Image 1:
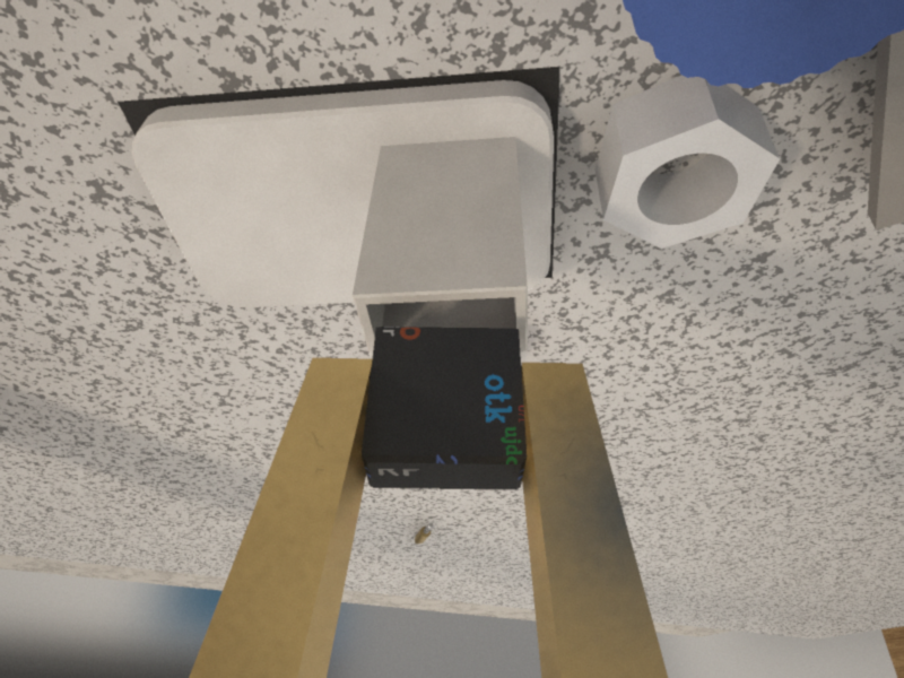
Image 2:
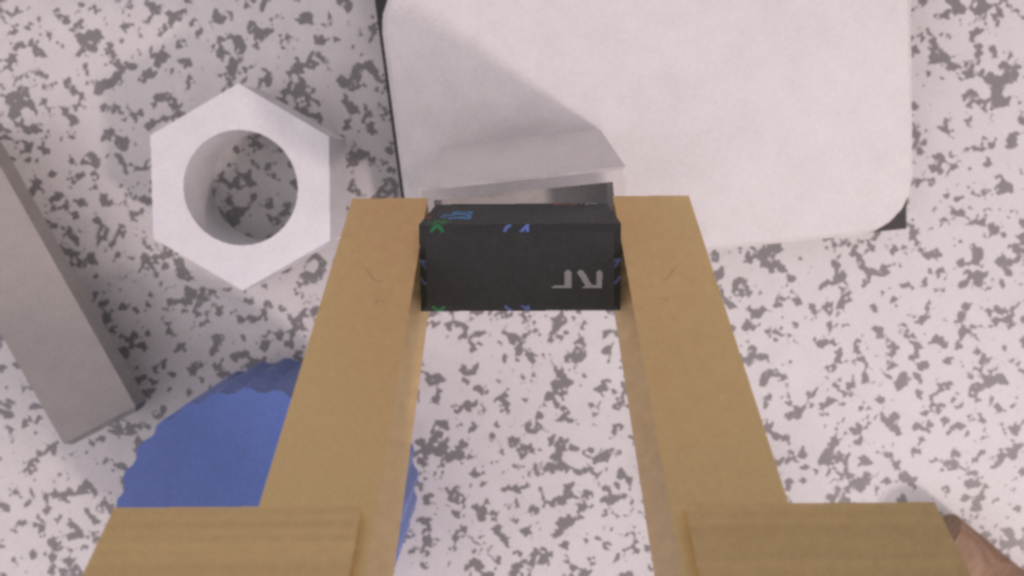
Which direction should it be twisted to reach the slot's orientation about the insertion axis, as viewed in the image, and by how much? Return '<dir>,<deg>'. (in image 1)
counterclockwise,5
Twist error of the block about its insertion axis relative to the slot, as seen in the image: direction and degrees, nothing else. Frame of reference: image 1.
clockwise 5°
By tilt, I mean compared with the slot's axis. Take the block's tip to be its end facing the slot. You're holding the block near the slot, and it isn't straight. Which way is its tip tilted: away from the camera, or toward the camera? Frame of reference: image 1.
toward
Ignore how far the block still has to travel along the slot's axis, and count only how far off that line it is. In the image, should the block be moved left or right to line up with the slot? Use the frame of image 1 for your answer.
Left
